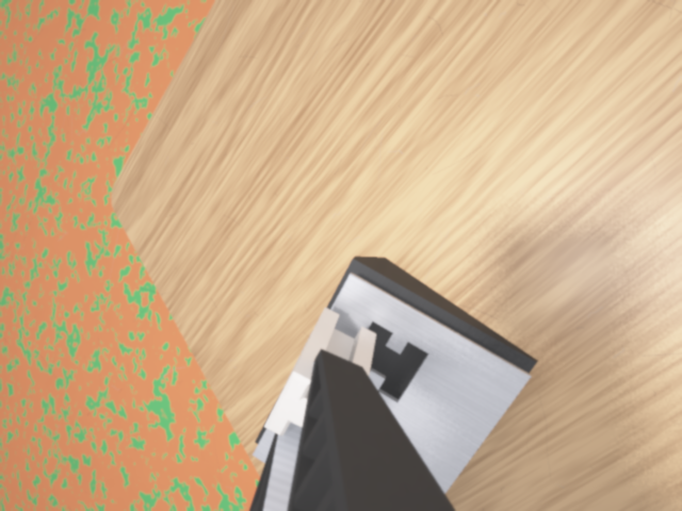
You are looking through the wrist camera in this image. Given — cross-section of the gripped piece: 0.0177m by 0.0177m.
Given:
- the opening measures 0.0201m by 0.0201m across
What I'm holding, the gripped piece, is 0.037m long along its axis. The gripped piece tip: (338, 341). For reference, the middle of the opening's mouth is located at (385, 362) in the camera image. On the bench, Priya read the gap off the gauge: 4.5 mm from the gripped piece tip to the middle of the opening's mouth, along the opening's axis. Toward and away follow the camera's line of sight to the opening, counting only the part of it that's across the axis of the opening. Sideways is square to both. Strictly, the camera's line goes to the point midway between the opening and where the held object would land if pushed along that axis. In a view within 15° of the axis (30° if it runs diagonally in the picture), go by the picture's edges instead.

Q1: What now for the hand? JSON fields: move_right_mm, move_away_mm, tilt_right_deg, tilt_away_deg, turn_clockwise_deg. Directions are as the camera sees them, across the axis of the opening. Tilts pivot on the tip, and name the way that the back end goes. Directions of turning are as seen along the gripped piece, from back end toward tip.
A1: {"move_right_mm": 16.1, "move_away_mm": 1.5, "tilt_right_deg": -6, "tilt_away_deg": -4, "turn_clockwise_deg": 0}
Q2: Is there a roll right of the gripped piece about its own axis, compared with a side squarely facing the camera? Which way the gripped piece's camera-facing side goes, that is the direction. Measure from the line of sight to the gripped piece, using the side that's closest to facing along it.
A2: yes
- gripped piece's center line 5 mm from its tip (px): (335, 349)
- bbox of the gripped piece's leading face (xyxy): [306, 312, 371, 369]
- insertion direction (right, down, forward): [0.23, -0.18, 0.96]
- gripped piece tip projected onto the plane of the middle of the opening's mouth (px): (341, 336)
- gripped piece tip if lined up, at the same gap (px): (383, 368)
